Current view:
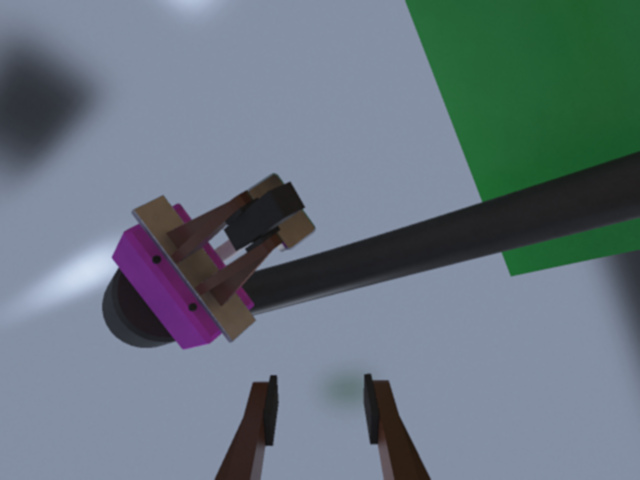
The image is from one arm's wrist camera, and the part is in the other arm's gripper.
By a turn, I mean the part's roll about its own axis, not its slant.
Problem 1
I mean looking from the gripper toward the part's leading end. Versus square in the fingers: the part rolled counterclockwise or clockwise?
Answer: Counterclockwise
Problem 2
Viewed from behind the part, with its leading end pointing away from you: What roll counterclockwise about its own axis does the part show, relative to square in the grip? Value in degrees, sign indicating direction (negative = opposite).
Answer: 6
